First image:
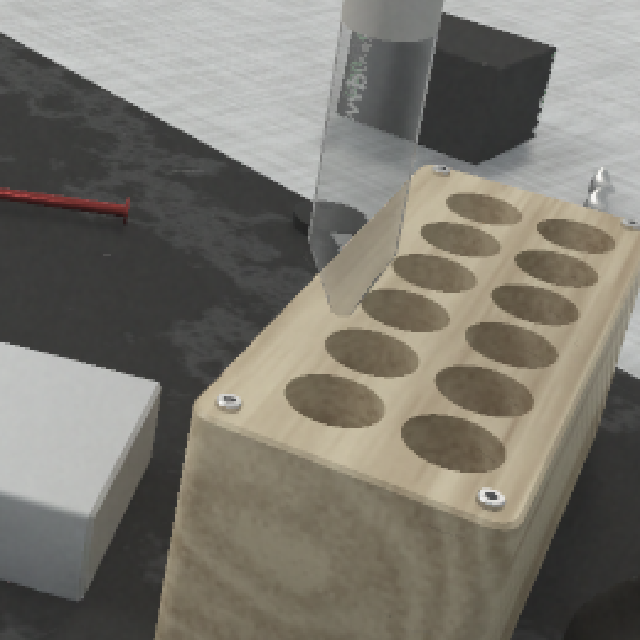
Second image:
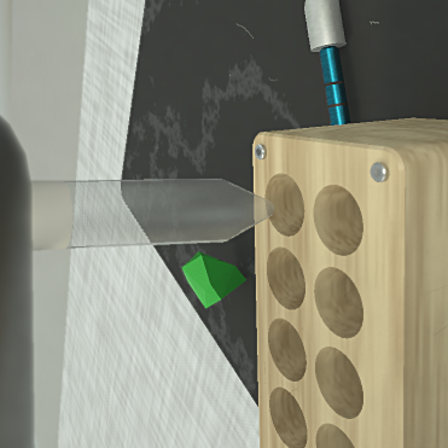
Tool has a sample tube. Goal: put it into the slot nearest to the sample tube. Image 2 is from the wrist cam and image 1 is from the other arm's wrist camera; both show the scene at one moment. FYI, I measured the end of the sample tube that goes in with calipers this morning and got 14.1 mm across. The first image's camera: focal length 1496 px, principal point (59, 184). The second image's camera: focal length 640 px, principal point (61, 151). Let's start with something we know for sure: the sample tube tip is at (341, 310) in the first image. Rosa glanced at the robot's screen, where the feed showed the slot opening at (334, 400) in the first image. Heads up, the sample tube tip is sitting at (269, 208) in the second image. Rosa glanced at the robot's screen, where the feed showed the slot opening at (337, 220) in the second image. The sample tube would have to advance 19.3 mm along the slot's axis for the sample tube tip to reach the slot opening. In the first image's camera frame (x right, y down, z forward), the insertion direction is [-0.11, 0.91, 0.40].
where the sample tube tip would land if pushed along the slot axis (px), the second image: (339, 199)

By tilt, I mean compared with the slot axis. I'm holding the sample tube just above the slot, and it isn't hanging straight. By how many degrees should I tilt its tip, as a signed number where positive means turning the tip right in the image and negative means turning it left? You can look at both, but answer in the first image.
-2°

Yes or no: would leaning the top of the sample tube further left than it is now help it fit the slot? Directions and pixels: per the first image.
no
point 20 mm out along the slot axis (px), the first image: (356, 296)
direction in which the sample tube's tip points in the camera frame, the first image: [-0.05, 0.88, 0.47]
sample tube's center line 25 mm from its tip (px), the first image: (364, 174)

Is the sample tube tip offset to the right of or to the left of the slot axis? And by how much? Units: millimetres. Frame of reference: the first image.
1.9 mm left
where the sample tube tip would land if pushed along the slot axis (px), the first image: (320, 411)
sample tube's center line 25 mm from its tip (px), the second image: (171, 211)
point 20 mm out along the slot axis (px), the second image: (265, 230)
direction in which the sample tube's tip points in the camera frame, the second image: [0.95, 0.00, 0.30]

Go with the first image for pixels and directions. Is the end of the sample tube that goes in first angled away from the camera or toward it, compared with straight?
away

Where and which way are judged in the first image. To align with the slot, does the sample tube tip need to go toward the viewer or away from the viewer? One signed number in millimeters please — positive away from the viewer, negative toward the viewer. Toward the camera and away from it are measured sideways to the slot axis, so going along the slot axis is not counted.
4.9

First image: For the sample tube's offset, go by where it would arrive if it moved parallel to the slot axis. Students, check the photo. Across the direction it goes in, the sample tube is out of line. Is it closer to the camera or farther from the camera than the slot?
Closer

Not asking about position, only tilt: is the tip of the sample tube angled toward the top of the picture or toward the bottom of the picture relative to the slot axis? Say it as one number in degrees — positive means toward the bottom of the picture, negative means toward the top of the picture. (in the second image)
5

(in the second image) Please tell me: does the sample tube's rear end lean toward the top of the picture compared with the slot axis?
yes

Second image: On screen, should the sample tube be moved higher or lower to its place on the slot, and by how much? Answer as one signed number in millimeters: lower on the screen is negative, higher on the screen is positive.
-4.8 mm
